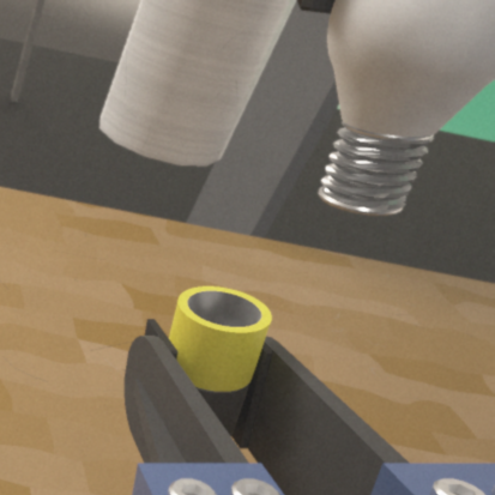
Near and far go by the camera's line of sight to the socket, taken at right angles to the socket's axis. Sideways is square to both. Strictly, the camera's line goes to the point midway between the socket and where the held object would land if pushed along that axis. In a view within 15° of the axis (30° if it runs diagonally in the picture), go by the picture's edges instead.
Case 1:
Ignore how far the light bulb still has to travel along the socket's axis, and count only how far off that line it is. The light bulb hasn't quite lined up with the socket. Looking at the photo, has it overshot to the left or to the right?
It has overshot to the right.

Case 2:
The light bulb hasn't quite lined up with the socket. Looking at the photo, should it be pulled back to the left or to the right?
It should be pulled back to the left.
